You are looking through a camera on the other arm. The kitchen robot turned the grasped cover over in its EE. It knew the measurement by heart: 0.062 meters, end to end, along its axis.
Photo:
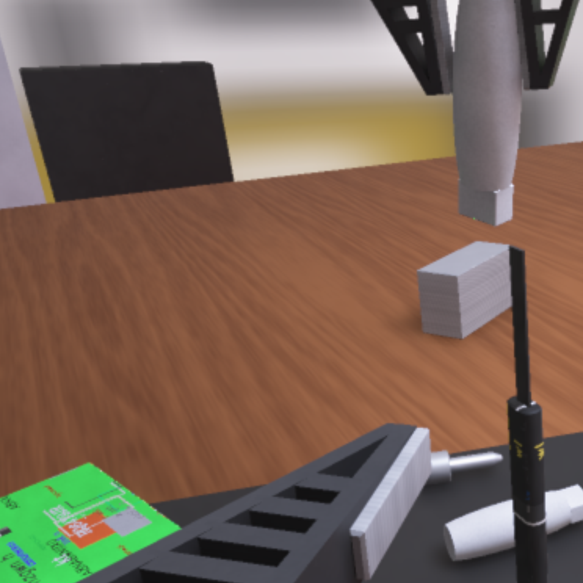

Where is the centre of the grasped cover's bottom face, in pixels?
[485, 216]

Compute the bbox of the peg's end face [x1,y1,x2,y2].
[508, 245, 524, 251]

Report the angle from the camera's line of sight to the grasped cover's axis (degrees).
68

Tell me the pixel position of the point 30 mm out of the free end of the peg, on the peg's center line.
[511, 142]

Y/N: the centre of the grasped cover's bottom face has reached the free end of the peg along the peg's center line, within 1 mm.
no

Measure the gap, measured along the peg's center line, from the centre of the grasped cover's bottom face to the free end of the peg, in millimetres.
7

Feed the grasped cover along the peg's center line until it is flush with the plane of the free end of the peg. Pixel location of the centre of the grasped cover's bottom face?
[486, 237]

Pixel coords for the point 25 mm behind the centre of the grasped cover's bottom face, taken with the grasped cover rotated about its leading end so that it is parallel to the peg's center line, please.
[479, 131]

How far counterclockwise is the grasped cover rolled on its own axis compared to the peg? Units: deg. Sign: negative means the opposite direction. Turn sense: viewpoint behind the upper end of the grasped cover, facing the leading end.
20

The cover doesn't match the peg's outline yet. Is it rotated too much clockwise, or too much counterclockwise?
It's rotated too much counterclockwise.

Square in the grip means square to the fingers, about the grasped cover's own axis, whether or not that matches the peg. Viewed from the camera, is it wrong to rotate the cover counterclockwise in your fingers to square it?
No

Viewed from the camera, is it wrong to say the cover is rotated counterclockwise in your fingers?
Yes

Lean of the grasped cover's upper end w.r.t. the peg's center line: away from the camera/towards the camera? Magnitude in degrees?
8° towards

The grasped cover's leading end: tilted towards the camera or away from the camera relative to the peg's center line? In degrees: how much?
8° away

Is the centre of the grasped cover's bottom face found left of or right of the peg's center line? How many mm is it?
9 mm left

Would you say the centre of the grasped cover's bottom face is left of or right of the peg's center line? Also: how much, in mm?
9 mm left

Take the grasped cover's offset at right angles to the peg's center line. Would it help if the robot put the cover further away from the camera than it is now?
No

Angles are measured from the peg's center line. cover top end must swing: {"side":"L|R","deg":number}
{"side":"L","deg":4}

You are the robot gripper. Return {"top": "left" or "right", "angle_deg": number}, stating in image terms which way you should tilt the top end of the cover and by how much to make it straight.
{"top": "left", "angle_deg": 4}
